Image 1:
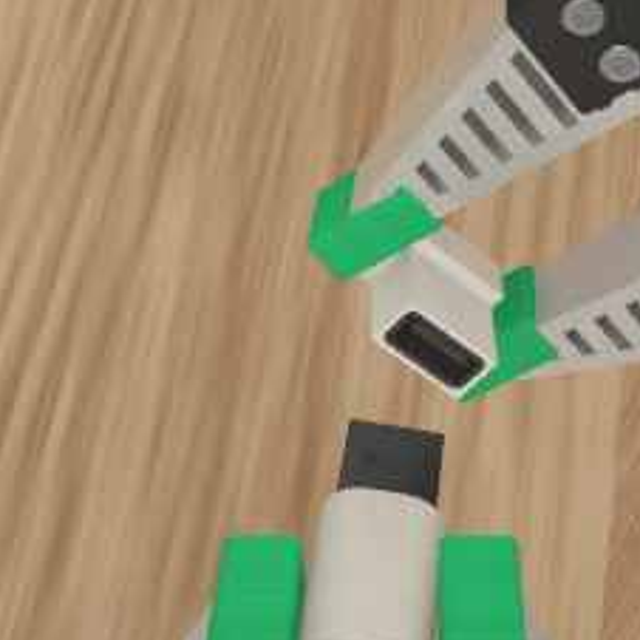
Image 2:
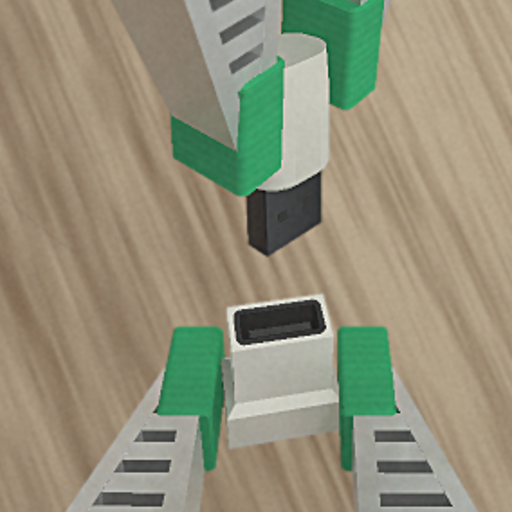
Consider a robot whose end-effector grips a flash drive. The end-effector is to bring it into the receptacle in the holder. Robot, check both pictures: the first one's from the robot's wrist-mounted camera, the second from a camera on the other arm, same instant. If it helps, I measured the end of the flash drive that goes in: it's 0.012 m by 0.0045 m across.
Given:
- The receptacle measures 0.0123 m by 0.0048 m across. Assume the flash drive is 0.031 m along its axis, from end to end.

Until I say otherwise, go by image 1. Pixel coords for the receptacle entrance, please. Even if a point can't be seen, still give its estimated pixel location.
[434, 351]
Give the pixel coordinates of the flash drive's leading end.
[395, 436]
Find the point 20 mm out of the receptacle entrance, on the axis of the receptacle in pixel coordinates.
[440, 459]
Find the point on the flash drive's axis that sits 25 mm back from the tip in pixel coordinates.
[368, 619]
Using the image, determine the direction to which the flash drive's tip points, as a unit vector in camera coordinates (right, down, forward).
[0.11, -0.53, 0.84]
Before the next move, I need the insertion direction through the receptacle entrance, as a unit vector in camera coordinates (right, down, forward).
[-0.01, -0.42, 0.91]
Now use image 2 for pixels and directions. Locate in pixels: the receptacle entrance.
[279, 321]
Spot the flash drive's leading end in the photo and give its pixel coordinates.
[285, 234]
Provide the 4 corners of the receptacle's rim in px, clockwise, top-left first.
[238, 314], [314, 303], [320, 328], [241, 340]
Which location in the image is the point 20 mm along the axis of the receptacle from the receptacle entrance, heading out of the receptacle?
[278, 230]
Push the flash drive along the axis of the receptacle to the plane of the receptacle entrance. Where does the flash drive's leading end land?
[286, 290]
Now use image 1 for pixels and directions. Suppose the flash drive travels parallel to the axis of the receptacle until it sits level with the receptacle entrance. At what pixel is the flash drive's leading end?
[394, 369]
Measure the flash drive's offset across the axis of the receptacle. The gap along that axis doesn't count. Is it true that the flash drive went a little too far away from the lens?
Yes
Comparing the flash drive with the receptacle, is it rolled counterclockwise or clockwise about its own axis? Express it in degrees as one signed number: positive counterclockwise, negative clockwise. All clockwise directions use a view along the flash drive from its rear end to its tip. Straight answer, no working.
35
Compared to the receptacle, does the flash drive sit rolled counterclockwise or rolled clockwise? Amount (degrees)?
counterclockwise, 35 deg
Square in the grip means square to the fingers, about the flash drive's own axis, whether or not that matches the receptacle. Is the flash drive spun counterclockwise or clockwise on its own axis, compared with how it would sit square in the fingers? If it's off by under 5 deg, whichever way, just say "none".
clockwise
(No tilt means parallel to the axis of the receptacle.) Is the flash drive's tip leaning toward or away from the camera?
It's leaning toward the camera.
